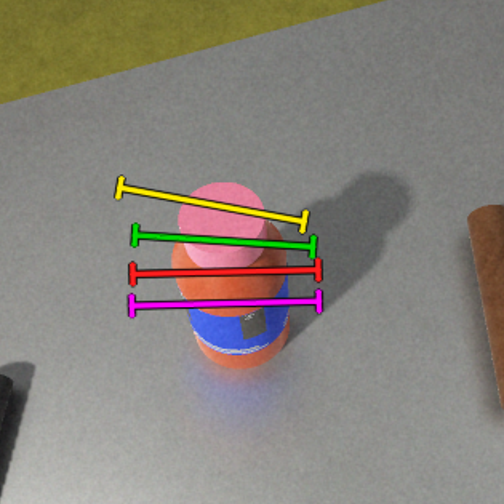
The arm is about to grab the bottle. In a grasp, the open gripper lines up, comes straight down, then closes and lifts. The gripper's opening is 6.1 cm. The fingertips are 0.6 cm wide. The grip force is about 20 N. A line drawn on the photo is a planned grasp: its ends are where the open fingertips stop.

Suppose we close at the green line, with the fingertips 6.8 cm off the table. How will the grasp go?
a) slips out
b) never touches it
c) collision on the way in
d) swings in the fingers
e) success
e
